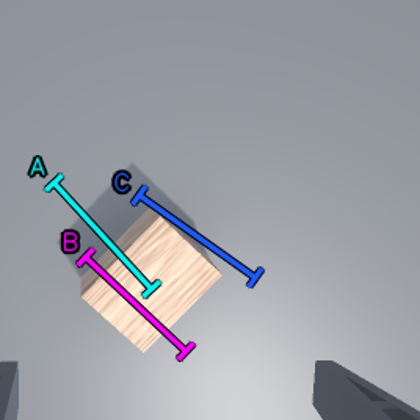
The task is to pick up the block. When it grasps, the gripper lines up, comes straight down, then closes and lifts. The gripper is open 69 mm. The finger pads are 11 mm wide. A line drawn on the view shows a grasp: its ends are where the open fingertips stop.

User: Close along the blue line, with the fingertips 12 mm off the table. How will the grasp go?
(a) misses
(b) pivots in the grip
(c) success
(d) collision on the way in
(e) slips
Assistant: e
